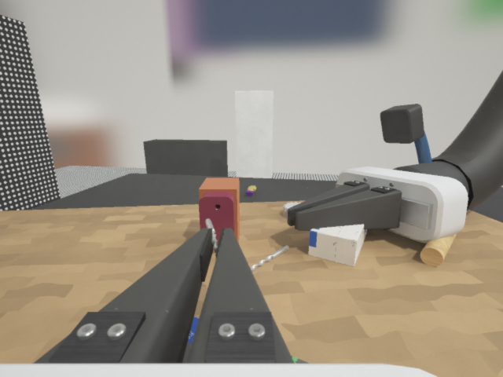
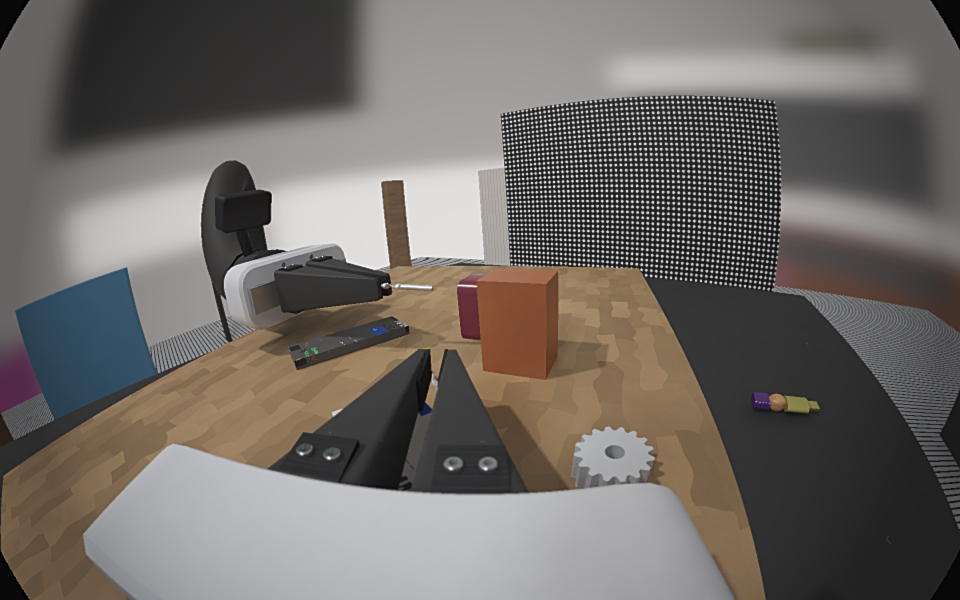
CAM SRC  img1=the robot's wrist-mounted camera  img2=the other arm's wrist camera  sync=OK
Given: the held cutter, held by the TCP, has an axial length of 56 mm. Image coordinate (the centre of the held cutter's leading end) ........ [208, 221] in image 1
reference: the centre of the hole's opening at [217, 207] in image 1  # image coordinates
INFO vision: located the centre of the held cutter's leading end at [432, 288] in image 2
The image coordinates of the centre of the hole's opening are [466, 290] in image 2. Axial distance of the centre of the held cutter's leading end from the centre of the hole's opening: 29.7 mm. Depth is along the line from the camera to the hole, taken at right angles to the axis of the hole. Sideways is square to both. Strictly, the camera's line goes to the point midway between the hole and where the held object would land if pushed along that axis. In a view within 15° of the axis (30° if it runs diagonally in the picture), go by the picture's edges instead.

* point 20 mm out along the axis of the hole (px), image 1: [214, 215]
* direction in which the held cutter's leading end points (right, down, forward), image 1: [-0.26, -0.18, 0.95]
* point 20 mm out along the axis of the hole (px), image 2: [441, 289]
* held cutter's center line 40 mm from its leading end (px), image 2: [383, 285]
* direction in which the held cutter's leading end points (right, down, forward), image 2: [0.99, 0.06, -0.15]
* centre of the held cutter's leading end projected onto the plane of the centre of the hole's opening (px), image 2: [469, 290]
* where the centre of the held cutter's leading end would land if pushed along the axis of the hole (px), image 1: [213, 207]
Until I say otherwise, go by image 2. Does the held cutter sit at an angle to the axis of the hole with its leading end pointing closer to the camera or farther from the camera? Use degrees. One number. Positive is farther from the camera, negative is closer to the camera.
16
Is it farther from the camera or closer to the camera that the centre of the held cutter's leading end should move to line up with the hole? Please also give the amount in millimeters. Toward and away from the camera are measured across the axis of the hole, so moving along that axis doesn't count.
closer, 4 mm
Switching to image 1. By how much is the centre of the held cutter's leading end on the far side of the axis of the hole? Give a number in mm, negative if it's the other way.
2
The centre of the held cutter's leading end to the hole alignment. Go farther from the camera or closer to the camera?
closer
